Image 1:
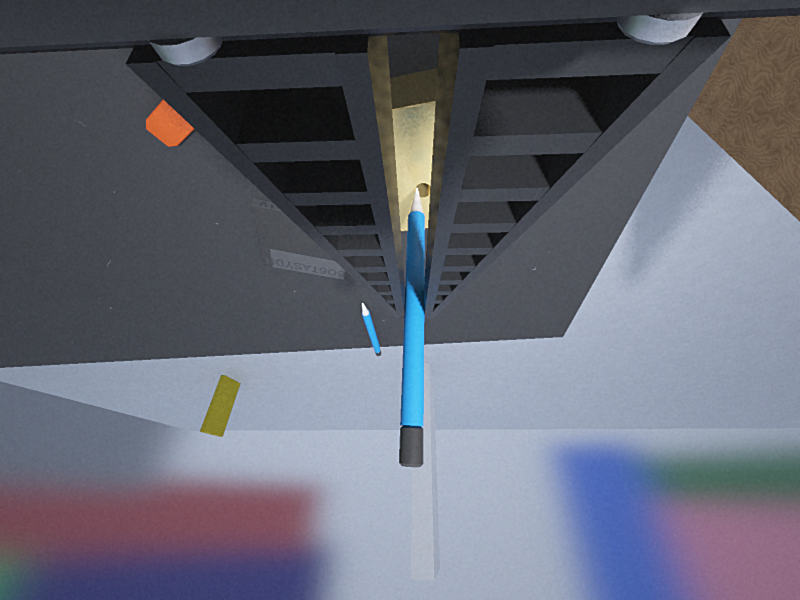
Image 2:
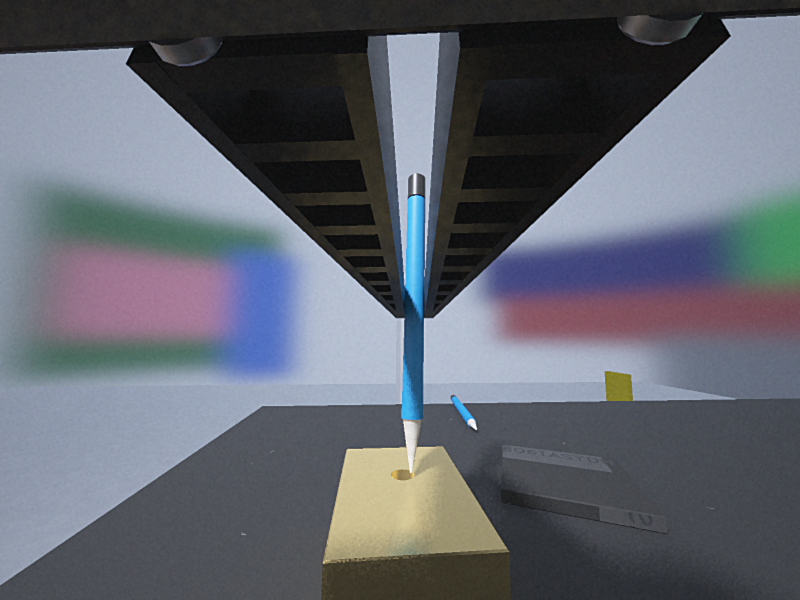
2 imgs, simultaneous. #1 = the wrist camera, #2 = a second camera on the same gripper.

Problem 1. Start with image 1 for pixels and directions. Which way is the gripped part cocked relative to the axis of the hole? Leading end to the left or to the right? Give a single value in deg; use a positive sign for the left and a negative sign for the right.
-1
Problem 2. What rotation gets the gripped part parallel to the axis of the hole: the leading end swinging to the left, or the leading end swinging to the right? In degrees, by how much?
Left, 1 deg
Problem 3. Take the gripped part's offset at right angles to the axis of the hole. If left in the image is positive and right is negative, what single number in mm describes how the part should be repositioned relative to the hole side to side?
-3.5 mm
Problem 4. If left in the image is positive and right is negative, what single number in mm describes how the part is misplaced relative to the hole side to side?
+3.5 mm
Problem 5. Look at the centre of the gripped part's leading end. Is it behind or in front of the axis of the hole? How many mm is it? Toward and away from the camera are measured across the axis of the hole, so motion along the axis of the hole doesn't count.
In front, 2.9 mm
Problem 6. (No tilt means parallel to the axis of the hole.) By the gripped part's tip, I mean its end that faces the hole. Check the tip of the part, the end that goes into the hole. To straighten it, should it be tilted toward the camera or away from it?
Away from it
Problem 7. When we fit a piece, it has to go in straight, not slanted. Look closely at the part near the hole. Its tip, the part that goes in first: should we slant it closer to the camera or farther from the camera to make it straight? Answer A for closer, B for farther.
B
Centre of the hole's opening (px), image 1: (423, 190)
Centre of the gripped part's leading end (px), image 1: (416, 188)
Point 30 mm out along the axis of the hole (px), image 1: (423, 226)
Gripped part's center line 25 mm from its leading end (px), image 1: (416, 224)
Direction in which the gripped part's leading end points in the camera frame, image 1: [0.04, -0.90, 0.43]
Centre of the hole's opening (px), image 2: (402, 474)
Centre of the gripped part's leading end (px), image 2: (411, 472)
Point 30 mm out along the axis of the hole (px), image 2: (403, 398)
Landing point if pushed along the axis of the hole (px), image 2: (411, 478)
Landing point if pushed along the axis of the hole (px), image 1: (416, 186)
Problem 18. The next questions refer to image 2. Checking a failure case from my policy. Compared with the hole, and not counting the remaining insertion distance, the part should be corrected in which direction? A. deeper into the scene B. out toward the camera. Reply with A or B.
A
